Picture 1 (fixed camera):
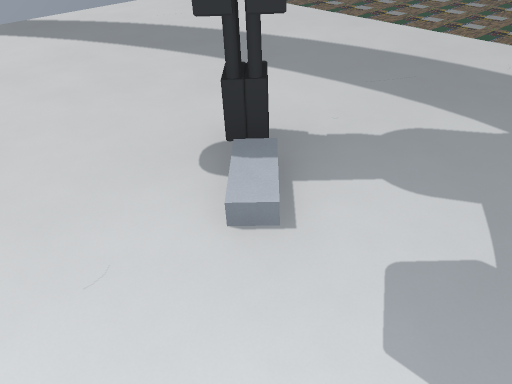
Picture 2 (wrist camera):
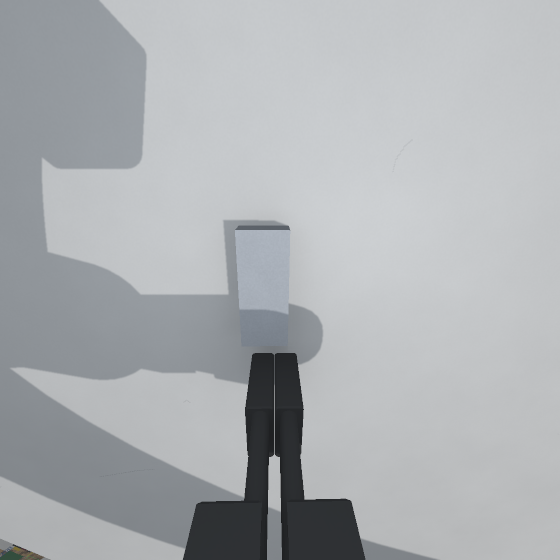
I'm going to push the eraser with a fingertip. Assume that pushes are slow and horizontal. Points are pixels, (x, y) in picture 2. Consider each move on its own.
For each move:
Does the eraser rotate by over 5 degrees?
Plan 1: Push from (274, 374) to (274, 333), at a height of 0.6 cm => No.
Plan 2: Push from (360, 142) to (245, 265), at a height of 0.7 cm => Yes.
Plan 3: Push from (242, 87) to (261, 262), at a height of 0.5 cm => No.
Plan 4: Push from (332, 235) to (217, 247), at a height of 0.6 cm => Yes.
